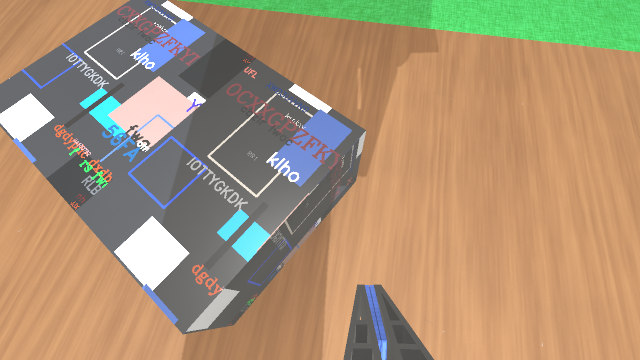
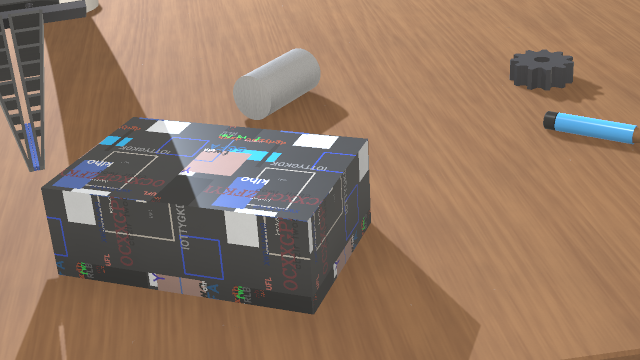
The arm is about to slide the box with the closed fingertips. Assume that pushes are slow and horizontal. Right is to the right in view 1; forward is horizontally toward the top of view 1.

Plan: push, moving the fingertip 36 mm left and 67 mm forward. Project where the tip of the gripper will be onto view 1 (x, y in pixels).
(291, 158)

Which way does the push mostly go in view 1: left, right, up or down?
up

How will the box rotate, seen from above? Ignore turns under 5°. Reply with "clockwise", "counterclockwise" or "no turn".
counterclockwise
